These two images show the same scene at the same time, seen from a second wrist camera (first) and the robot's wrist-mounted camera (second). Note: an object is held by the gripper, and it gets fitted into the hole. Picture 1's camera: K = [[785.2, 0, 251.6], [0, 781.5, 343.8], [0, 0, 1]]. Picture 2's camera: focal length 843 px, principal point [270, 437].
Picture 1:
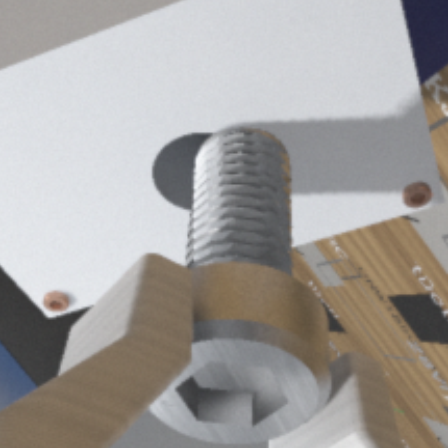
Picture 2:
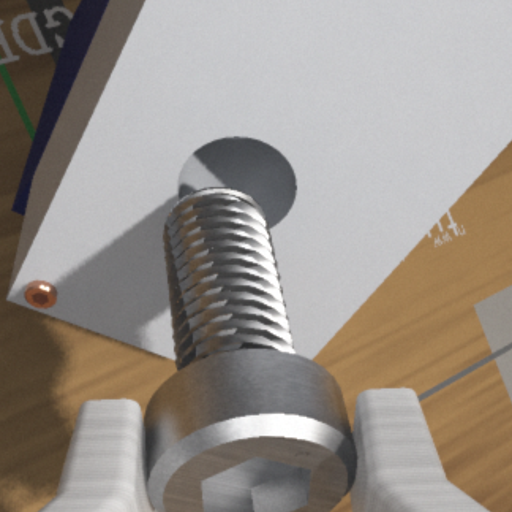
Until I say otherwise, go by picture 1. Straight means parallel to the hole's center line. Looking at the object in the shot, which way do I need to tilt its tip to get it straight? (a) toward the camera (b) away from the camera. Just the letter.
a
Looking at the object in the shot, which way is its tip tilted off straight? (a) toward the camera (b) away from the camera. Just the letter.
b
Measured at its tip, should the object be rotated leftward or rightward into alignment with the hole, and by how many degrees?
Leftward, 4°
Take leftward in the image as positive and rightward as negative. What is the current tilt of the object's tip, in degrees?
-4°
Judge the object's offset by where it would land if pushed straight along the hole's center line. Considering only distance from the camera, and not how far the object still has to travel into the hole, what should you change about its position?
Move it farther from the camera
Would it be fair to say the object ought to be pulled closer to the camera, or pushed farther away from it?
pushed
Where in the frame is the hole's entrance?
[203, 174]
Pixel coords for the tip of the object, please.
[243, 164]
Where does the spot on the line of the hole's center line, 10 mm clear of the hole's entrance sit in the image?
[204, 207]
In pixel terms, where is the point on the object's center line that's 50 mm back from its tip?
[234, 348]
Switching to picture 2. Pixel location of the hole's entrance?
[237, 189]
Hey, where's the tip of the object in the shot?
[215, 228]
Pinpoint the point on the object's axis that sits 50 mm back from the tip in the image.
[248, 440]
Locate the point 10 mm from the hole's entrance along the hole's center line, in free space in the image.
[238, 225]
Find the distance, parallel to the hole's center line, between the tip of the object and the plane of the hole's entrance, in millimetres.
1.1 mm
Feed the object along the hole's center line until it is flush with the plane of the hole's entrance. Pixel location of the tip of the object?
[215, 224]
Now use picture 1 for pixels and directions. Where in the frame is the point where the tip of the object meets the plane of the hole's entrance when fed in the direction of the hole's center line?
[243, 160]
